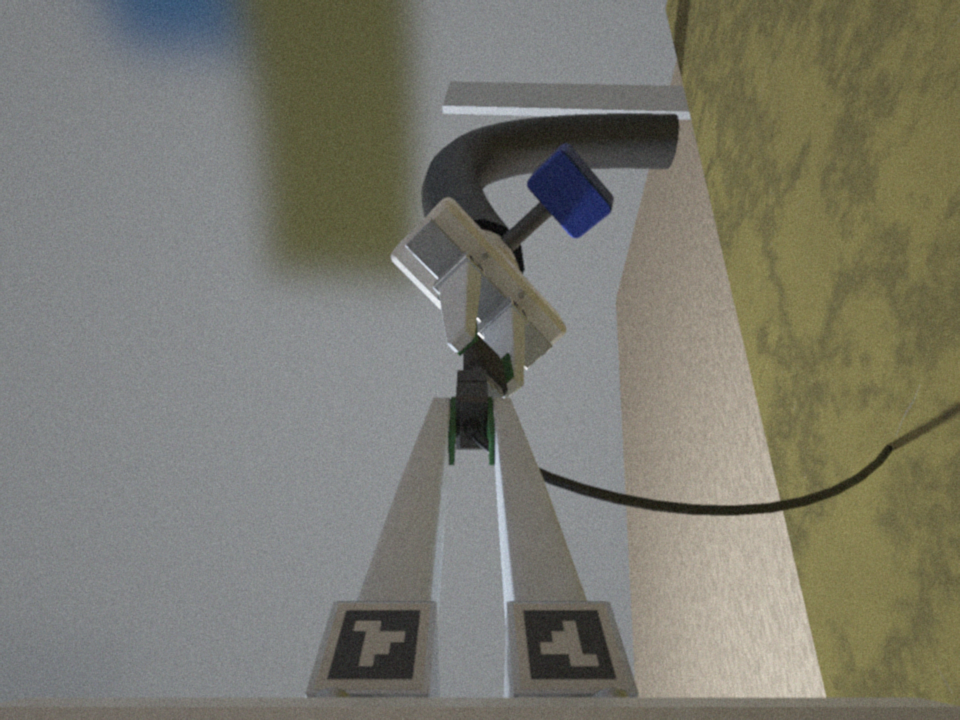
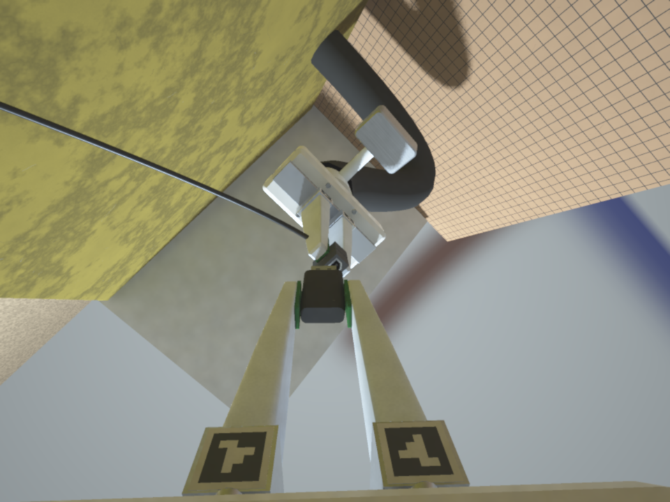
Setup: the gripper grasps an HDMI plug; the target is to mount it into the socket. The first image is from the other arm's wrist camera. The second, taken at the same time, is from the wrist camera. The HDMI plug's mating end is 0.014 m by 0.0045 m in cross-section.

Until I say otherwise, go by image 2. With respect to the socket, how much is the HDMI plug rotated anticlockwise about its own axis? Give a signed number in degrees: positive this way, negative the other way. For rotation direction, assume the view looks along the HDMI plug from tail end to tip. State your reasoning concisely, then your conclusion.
Across its tip, its midline runs from [311, 269] to [336, 269]
Matched to the socket, that would run from [314, 277] to [332, 261]
So it's rolled about 44° clockwise
Answer: -44
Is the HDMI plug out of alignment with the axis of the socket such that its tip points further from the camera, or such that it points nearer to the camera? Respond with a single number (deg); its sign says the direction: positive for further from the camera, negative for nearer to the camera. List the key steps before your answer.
If it were straight, the HDMI plug would be seen about 23° from end-on
It's seen about 26° from end-on
Its tail end leans 26 - 23 = 3° further from the camera, so its tip points nearer to the camera
Answer: -3
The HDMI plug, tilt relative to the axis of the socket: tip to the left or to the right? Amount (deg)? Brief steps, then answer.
Tip at [323, 269]
30 mm back along its center line: [323, 295]
If it were straight, that would be at [324, 293]
The difference has a component of 1.6 px to the left
At about 2.06 px/mm, that's 1.6 / 2.06 = 0.8 mm
Its tail end leans asin(0.8 / 30) = 2° that way, so its tip points to the right
Answer: 2° right
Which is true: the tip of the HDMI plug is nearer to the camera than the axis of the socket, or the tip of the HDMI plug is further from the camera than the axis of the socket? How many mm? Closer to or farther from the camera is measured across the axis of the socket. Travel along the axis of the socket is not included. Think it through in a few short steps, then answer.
Image 2: tip at [323, 269], socket at [330, 271]
Image 1: tip at [486, 388], socket at [471, 394]
Let g be the gap along the axis, d the offset away from image 2's camera, and s the offset to the right in image 2
s ≈ -3.8 mm
In image 2 it looks -1.4 mm out along the axis: 0.4 g + 0.92 d + 0.02 s = -1.4
In image 1 it looks 2.5 mm out along the axis: 0.42 g - 0.6 d + 0.68 s = 2.5
Solving: g = 6.2 mm, d = -4.1 mm
Answer: 4.1 mm nearer
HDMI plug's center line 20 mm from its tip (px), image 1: [484, 370]
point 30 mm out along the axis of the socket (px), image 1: [471, 364]
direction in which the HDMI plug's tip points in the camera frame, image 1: [0.01, 0.32, -0.95]
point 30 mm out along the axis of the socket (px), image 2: [332, 295]
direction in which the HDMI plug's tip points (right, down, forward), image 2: [0.00, -0.39, 0.92]
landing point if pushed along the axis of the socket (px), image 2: [323, 265]
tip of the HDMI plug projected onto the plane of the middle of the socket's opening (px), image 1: [486, 395]
